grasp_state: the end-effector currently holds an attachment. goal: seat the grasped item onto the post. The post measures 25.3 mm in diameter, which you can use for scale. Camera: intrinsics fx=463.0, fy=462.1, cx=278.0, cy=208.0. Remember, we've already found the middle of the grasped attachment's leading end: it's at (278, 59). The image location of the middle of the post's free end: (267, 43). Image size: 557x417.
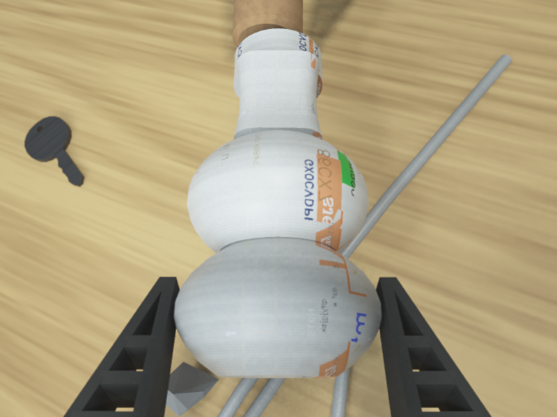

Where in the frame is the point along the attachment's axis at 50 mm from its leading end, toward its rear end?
(278, 188)
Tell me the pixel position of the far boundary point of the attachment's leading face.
(277, 85)
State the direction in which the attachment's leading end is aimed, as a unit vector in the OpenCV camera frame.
[0.00, -0.93, 0.36]
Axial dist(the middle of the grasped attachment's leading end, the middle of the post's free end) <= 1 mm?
no
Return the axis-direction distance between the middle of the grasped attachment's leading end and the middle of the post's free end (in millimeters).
5.9 mm
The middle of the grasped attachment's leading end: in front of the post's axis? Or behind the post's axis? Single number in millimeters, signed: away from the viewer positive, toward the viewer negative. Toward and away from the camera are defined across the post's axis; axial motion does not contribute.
+0.6
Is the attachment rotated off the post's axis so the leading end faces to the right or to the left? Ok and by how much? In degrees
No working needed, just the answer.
left, 1°
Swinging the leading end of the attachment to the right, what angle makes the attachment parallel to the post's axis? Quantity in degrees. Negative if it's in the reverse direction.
+1
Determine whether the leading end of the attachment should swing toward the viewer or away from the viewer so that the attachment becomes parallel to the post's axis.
toward
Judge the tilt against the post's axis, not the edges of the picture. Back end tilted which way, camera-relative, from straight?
Toward the camera.
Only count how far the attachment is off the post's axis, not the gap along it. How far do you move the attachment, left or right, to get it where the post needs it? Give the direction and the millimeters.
3.9 mm left
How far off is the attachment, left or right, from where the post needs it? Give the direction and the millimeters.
3.9 mm right
